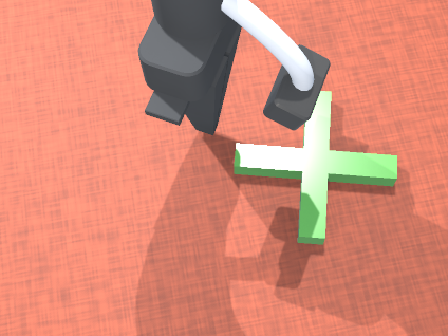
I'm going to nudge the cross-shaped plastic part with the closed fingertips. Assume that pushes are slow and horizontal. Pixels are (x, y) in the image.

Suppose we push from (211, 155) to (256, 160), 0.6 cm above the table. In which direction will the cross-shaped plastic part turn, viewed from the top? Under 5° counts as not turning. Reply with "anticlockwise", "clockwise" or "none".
none
